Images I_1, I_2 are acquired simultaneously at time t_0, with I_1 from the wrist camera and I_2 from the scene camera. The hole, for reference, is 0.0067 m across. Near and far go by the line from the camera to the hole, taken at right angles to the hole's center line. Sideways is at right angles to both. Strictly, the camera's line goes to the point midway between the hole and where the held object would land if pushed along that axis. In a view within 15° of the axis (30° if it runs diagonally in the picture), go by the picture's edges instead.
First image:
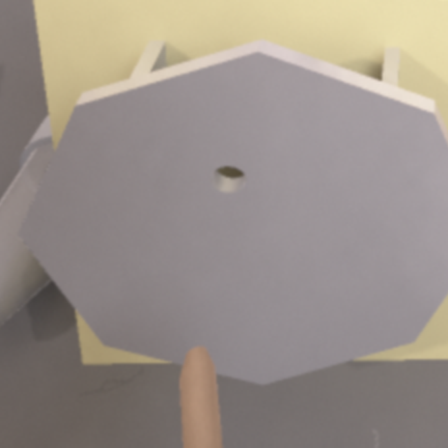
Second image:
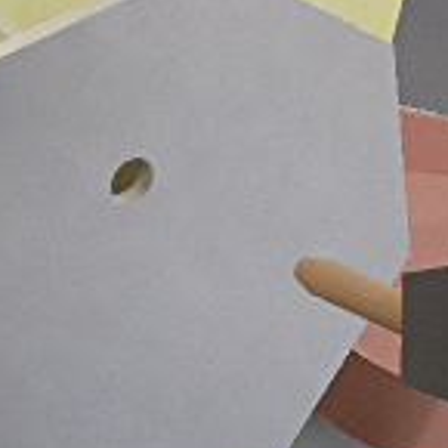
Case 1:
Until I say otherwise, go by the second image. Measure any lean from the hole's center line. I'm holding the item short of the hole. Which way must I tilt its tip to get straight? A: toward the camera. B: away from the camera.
B
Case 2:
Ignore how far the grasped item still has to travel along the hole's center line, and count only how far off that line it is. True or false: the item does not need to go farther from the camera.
True
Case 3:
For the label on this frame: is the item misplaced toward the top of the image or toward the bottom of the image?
Top
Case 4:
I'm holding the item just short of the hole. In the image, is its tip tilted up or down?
Down
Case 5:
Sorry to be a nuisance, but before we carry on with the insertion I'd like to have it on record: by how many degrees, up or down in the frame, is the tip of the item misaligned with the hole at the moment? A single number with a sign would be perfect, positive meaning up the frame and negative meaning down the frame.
-11°
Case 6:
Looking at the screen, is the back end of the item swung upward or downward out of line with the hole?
upward
